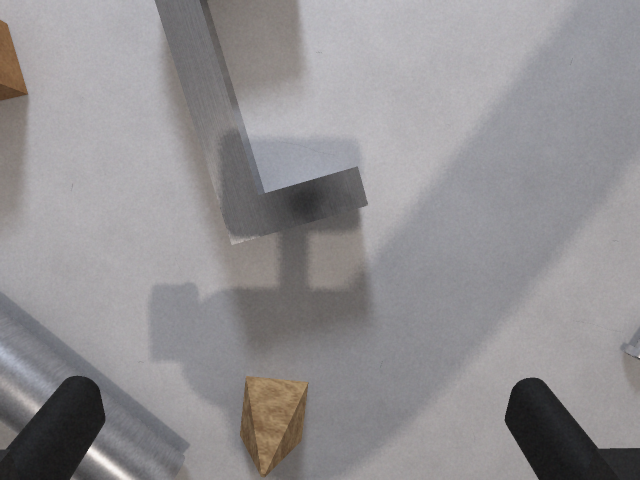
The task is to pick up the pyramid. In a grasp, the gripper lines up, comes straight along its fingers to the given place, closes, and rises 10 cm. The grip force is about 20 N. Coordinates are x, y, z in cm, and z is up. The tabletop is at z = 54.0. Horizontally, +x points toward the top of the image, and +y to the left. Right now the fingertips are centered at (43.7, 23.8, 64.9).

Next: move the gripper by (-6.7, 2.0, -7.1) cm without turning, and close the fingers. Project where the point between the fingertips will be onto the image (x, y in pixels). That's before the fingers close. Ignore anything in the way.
(265, 462)

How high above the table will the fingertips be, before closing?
3.8 cm

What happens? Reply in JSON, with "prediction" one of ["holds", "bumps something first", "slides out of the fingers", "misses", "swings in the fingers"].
{"prediction": "holds"}

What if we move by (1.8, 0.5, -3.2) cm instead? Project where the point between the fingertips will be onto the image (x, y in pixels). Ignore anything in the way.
(293, 302)

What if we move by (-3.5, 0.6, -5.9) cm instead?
(293, 409)

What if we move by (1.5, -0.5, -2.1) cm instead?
(324, 318)

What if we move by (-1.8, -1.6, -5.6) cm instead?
(347, 371)

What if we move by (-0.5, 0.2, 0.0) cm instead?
(302, 416)

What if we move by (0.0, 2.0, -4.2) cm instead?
(254, 343)
